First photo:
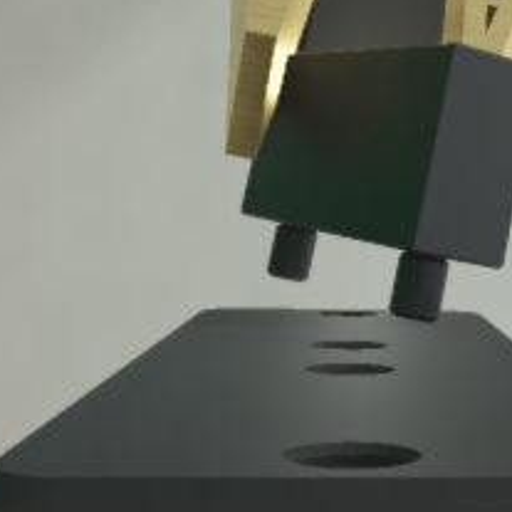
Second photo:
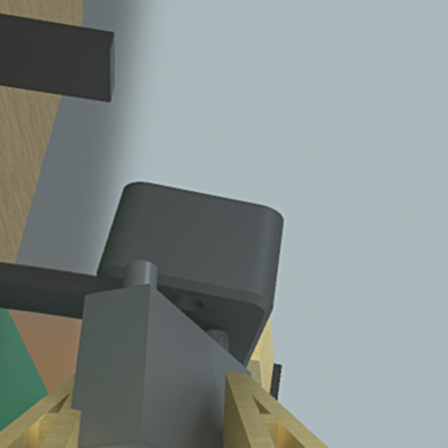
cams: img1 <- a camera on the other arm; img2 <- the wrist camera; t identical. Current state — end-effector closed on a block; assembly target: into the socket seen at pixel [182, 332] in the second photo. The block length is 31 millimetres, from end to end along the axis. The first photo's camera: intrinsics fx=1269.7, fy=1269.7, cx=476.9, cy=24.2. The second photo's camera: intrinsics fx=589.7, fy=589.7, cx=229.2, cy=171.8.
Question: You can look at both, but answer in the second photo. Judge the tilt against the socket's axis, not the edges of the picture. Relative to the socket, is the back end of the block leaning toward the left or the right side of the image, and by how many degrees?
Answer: Toward the right side, 10 degrees
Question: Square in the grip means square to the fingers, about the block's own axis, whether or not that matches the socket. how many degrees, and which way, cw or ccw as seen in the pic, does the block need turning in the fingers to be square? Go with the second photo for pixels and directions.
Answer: 26° cw
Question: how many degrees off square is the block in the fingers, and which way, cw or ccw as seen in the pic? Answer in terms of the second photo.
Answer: 26° ccw
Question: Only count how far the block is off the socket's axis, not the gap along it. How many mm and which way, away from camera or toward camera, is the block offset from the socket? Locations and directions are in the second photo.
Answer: 21.8 mm toward the camera.
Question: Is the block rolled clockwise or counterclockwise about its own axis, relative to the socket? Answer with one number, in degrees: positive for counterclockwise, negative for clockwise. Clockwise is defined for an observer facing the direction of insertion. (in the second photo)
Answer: 26
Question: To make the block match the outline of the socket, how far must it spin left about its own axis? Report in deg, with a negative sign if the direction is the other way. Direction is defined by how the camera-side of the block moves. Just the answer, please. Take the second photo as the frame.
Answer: -26
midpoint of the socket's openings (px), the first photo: (348, 327)
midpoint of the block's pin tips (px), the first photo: (343, 296)
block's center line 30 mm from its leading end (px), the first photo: (393, 63)
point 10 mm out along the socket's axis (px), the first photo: (352, 233)
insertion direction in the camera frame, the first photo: [-0.02, 0.99, -0.14]
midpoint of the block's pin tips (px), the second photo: (182, 302)
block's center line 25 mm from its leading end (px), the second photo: (178, 437)
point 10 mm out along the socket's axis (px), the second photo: (173, 375)
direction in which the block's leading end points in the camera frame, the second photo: [-0.02, -0.82, 0.58]
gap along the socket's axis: 1.7 mm
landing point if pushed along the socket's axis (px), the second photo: (184, 294)
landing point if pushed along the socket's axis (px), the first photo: (343, 310)
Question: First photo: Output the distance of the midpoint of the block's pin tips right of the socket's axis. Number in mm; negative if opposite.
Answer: -0.7
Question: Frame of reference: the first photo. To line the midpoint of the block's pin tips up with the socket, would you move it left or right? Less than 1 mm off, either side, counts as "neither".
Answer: neither
